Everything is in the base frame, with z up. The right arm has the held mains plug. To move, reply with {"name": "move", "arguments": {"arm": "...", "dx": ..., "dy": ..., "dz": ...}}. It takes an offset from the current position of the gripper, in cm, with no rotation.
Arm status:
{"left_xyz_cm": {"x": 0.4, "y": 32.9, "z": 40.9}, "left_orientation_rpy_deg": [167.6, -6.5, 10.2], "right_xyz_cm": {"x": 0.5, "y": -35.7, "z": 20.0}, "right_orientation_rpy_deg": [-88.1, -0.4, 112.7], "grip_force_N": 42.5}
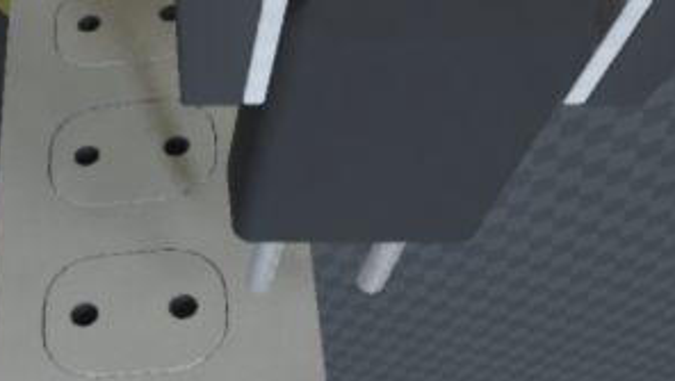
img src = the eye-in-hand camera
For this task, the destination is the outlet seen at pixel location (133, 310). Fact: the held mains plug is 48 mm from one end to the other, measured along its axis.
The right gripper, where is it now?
{"x": 0.5, "y": -35.7, "z": 20.0}
